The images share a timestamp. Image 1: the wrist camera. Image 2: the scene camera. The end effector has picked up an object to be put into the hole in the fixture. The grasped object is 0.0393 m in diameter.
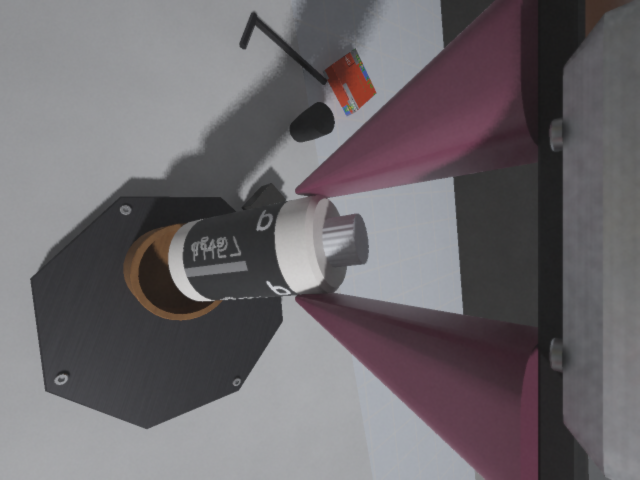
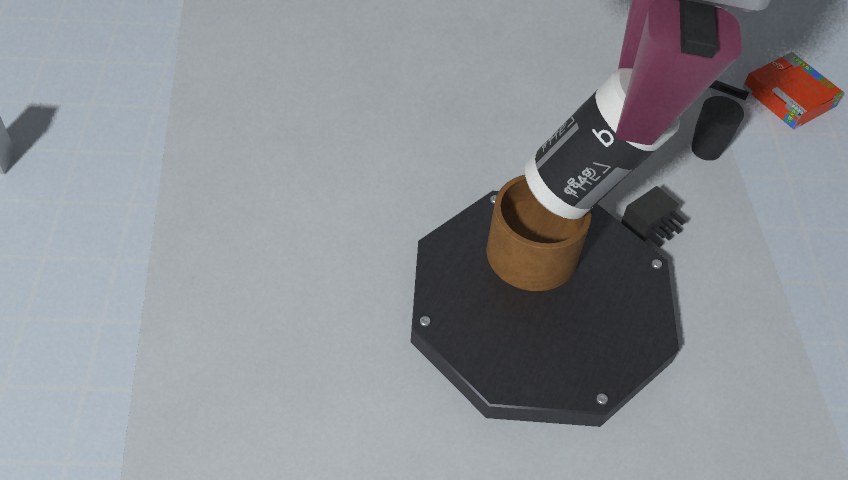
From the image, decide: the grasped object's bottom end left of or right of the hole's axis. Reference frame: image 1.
right
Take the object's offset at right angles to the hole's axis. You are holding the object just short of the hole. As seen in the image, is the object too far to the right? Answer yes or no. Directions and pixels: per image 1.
Yes
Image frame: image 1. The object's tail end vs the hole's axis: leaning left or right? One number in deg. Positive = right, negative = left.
+28
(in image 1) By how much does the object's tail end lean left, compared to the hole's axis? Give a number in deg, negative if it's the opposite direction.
-28
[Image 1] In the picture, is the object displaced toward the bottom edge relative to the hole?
No
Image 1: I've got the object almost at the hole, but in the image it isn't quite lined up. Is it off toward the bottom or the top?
top
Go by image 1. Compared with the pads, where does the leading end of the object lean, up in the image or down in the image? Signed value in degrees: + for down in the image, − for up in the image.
+7
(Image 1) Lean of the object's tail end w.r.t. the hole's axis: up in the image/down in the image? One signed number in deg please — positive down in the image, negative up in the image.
-7
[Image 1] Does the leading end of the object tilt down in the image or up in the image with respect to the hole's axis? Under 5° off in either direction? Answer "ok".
down
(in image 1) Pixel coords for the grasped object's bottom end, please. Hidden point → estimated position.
(200, 260)
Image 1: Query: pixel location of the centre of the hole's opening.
(187, 271)
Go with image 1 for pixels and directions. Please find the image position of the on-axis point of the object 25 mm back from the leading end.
(241, 255)
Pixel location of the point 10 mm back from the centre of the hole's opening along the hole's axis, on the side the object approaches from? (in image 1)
(193, 273)
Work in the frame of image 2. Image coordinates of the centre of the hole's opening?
(542, 209)
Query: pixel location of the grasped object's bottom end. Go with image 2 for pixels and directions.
(554, 189)
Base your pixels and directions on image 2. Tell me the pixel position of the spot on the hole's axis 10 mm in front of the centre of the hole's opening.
(546, 196)
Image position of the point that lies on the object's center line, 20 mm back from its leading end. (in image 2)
(579, 165)
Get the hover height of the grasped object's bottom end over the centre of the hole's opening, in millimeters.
9.9
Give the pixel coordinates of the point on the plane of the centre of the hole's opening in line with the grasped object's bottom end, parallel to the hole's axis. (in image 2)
(550, 201)
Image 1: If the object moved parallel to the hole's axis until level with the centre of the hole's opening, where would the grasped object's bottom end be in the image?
(195, 260)
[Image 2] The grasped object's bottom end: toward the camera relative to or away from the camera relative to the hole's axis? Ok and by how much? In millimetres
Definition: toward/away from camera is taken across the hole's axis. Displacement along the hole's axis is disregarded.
6.2 mm away
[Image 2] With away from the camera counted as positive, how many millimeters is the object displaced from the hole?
6.2 mm
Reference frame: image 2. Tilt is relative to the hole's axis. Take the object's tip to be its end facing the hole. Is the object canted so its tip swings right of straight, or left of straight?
Left
